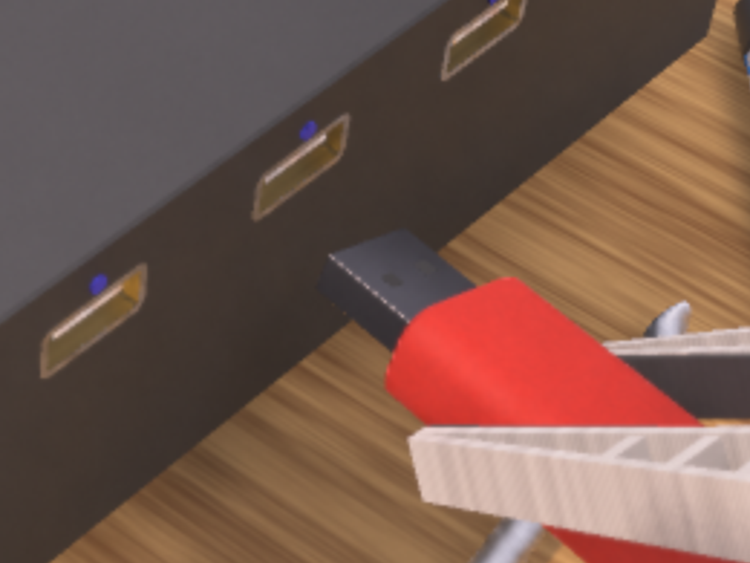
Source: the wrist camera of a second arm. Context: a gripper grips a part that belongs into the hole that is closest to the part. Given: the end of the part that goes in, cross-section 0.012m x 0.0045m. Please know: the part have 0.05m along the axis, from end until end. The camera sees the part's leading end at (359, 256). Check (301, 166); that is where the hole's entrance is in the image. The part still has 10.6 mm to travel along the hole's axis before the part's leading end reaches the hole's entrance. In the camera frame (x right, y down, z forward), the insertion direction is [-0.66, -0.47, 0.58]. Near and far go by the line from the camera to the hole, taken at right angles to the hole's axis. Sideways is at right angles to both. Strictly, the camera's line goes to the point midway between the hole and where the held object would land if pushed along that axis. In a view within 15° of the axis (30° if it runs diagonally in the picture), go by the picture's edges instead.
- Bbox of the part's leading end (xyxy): [313, 225, 404, 288]
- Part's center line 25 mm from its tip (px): (551, 415)
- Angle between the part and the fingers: 39.1°
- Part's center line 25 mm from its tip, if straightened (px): (564, 405)
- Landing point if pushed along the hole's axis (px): (279, 198)

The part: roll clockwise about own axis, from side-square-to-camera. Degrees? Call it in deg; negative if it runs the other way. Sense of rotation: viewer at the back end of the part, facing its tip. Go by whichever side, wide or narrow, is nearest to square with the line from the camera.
-35.9

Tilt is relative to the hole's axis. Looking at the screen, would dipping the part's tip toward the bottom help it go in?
Yes

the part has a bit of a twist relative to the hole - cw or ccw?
cw

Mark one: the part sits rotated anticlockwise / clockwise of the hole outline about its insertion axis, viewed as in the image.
clockwise

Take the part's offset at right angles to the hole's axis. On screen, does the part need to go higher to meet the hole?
Yes

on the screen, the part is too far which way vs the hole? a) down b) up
a
